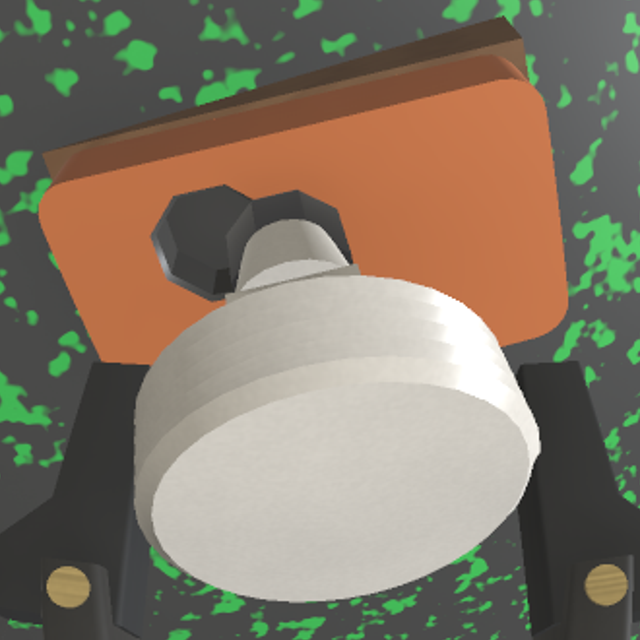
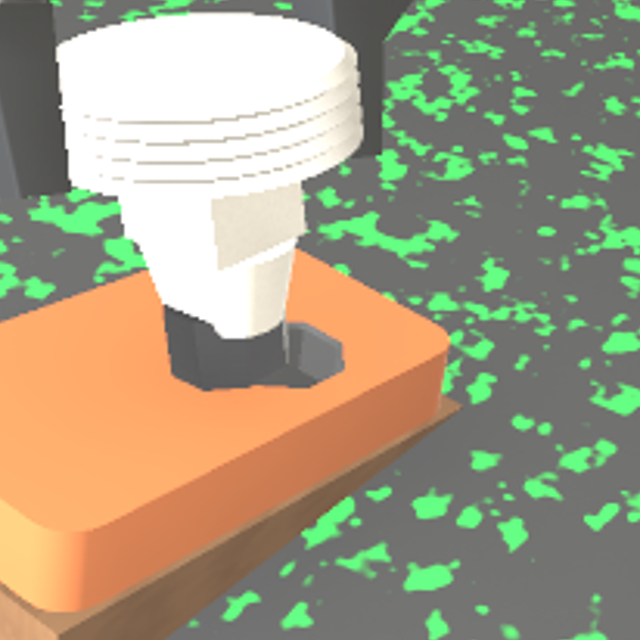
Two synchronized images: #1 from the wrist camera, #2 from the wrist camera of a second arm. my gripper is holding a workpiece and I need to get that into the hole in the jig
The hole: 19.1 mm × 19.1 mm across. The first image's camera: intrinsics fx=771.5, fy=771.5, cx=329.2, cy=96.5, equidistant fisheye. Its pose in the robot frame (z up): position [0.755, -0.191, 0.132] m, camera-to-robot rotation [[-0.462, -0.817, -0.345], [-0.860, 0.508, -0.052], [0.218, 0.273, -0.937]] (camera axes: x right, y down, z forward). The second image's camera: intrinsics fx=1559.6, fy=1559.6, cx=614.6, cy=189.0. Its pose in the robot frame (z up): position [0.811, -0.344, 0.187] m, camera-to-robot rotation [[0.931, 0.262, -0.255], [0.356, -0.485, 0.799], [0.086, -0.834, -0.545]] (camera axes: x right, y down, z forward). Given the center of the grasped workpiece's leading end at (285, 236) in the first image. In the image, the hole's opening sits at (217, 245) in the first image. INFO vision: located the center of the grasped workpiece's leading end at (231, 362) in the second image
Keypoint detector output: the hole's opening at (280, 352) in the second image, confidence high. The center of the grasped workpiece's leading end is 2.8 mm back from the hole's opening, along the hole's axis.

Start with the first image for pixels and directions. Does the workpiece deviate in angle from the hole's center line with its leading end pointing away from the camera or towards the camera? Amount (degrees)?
8 degrees towards
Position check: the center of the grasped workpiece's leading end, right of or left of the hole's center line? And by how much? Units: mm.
10.7 mm right
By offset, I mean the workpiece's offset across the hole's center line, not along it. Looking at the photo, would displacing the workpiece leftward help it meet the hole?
Yes
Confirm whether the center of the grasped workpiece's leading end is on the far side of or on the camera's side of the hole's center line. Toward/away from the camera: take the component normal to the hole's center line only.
camera's side
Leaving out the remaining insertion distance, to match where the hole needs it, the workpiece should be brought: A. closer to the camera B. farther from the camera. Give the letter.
B
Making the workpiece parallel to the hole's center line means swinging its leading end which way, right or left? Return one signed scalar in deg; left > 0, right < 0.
-9
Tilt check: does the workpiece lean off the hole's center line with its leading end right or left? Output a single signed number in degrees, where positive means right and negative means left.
-9
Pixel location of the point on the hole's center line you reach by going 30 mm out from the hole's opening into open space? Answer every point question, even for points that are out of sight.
(198, 358)
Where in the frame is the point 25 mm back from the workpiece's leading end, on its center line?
(309, 349)
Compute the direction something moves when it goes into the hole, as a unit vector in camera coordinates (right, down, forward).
[-0.04, -0.32, 0.95]
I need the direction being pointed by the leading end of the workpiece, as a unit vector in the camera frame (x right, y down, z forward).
[-0.17, -0.46, 0.87]
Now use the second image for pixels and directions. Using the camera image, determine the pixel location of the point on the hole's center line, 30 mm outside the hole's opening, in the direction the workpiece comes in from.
(300, 190)
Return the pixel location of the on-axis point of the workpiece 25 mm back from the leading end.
(214, 219)
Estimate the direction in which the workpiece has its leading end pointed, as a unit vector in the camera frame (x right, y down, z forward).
[0.01, 0.92, 0.39]
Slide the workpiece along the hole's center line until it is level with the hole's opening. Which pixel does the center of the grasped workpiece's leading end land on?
(230, 377)
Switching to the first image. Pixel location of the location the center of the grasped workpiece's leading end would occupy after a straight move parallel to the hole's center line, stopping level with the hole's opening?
(285, 228)
